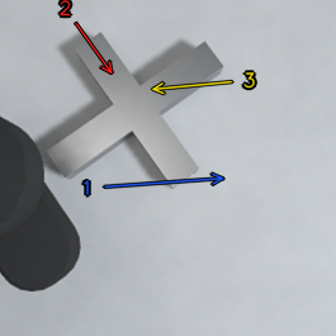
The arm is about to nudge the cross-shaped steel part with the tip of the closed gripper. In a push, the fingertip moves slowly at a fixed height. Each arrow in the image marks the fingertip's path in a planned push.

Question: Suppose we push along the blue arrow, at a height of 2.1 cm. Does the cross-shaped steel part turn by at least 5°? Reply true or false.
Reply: true

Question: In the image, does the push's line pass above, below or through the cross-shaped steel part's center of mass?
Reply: Below it

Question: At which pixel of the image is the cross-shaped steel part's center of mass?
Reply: (136, 111)

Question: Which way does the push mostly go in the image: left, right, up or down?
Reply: right
